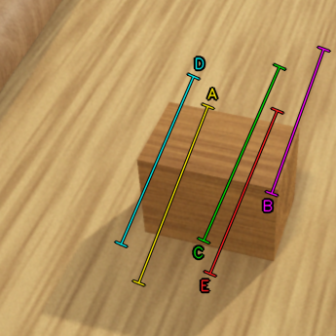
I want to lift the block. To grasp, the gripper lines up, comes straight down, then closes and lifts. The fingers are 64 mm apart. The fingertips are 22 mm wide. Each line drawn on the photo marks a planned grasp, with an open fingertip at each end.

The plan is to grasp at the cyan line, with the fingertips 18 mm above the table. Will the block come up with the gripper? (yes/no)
yes
